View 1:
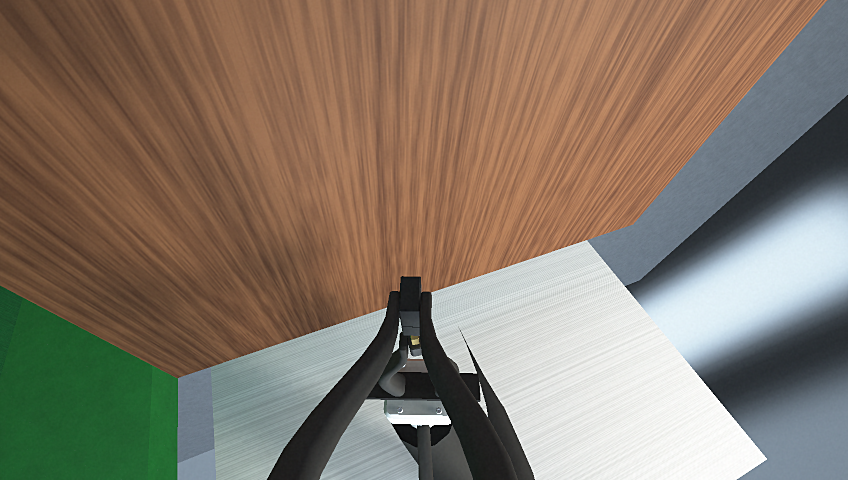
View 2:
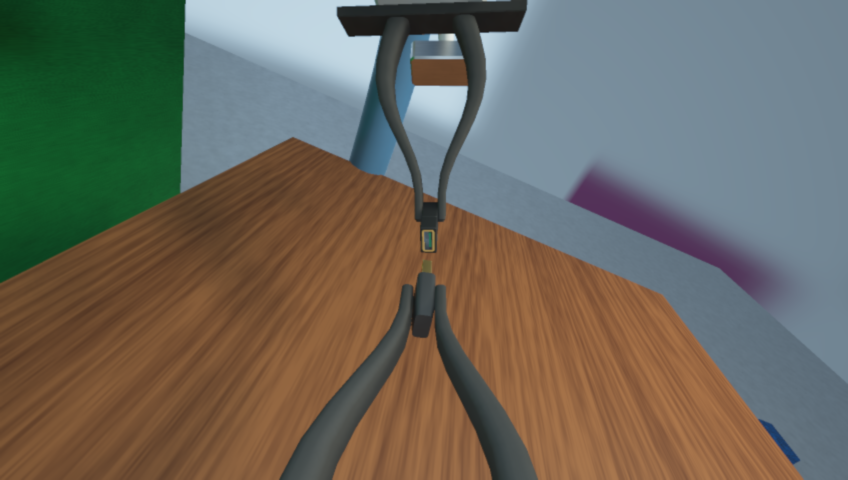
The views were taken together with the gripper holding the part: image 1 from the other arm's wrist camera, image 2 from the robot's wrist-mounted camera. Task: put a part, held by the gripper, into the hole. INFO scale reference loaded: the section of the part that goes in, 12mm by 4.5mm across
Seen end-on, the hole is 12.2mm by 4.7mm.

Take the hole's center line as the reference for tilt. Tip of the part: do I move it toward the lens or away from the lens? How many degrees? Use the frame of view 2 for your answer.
Away from the lens, 3.5°
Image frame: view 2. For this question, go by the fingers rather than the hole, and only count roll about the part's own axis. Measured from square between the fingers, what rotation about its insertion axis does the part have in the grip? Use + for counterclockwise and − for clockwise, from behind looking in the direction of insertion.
-10.4°
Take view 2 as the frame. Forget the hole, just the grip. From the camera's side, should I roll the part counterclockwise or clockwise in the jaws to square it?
counterclockwise
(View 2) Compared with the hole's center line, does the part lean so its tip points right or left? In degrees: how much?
left, 1.0 deg
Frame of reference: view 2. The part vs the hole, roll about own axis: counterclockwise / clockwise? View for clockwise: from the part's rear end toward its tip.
clockwise
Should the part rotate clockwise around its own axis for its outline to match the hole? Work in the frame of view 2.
no
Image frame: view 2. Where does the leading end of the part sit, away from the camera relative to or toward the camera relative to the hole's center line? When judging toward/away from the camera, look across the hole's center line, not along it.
away
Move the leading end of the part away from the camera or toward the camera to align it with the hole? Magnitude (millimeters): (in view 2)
toward, 2.8 mm
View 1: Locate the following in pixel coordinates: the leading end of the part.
[413, 329]
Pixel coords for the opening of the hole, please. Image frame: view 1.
[412, 320]
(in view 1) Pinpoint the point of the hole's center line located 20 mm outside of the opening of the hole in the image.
[413, 332]
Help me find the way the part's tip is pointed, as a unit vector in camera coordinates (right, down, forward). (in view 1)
[-0.02, -0.50, -0.87]
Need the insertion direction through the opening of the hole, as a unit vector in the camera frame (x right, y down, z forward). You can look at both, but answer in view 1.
[-0.01, -0.55, -0.83]
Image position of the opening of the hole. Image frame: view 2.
[428, 240]
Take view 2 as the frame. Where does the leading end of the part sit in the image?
[425, 268]
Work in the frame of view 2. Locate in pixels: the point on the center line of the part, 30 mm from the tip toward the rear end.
[422, 313]
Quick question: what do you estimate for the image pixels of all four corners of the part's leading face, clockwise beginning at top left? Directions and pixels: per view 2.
[423, 259], [431, 260], [428, 278], [419, 276]
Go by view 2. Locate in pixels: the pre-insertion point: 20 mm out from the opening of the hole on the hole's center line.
[426, 261]
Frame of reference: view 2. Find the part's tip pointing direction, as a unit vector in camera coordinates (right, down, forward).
[0.04, -0.58, 0.81]
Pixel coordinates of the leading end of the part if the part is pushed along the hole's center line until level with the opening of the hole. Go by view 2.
[427, 244]
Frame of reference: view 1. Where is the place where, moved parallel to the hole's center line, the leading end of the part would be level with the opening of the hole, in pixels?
[412, 314]
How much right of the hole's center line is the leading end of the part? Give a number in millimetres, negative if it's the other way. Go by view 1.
-0.1
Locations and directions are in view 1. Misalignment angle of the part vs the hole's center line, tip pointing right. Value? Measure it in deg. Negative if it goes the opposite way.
-1.2
